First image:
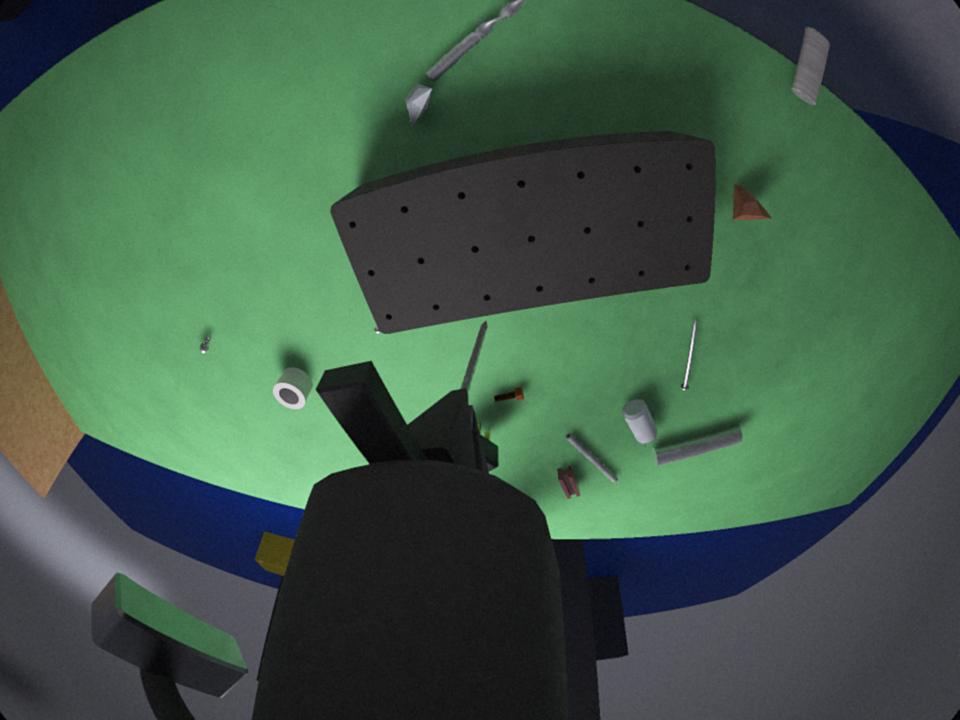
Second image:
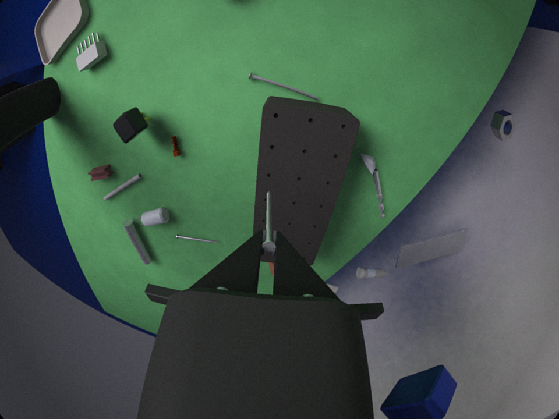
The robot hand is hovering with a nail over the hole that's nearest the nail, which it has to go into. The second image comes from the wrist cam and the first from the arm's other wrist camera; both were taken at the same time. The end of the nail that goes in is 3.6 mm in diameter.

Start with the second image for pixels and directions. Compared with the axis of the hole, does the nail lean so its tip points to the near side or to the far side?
Far side
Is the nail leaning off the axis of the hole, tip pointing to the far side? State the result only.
Yes
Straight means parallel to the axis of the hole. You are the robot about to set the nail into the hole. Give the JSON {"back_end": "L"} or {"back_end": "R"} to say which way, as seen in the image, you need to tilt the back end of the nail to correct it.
{"back_end": "L"}
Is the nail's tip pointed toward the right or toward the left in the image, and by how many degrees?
Toward the left, 3°
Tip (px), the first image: (486, 320)
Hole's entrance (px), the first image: (487, 297)
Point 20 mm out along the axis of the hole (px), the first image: (486, 316)
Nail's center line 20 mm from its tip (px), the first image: (478, 343)
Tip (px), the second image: (269, 191)
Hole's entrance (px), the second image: (268, 175)
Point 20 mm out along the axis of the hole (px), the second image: (267, 186)
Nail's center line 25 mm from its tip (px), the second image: (269, 205)
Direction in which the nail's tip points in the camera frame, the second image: [-0.04, -0.51, 0.86]
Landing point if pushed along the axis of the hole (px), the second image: (270, 175)
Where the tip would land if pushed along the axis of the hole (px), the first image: (486, 294)
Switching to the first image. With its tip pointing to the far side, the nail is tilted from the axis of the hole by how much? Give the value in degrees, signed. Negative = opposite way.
1
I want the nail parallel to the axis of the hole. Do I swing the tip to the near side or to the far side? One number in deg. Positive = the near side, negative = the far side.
1
